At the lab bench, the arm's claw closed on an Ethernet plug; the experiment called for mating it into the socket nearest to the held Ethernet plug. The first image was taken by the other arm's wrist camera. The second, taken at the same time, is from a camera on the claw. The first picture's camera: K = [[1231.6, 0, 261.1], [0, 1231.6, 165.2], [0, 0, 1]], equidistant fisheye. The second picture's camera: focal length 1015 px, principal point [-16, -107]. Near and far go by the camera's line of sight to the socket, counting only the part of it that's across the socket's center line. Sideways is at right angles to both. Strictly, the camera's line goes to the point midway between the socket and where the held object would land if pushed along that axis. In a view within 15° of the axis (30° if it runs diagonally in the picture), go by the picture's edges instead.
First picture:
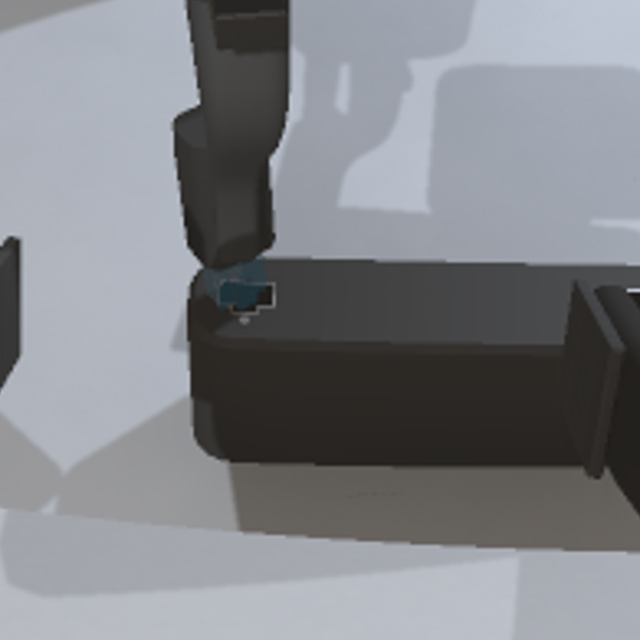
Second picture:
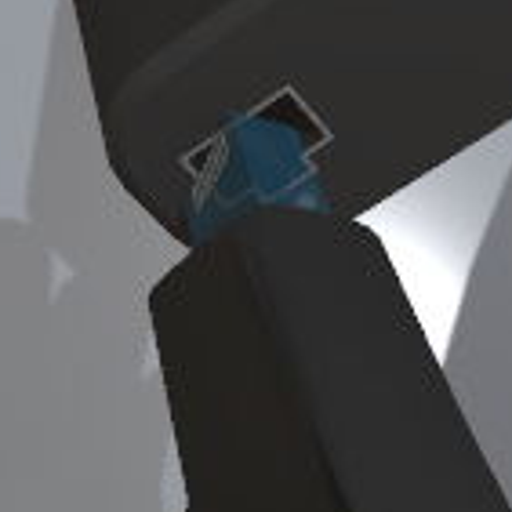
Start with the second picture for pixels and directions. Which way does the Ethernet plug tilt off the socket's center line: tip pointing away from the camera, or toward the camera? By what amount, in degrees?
toward, 3°
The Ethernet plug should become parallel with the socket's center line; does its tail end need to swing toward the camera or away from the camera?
toward
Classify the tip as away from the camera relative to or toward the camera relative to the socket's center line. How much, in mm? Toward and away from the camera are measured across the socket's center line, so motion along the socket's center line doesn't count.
away, 0.4 mm
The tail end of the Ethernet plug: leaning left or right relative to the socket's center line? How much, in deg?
left, 3°
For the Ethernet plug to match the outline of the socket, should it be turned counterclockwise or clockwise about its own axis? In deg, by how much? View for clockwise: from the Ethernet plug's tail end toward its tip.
clockwise, 33°
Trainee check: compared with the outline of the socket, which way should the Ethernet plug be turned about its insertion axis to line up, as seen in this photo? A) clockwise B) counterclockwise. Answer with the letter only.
A
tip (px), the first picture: [236, 291]
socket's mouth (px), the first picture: [246, 294]
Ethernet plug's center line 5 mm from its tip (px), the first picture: [234, 275]
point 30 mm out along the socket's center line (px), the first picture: [245, 190]
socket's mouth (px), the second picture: [256, 148]
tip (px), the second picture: [237, 163]
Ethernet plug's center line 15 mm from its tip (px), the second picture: [276, 284]
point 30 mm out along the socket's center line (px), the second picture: [373, 411]
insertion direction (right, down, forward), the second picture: [-0.02, -0.38, 0.93]
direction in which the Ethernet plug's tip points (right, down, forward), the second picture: [0.01, -0.43, 0.90]
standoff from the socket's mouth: 0.6 mm
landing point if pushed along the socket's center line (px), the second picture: [235, 160]
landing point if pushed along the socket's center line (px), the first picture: [236, 293]
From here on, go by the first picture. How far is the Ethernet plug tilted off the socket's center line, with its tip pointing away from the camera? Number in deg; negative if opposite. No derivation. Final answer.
1
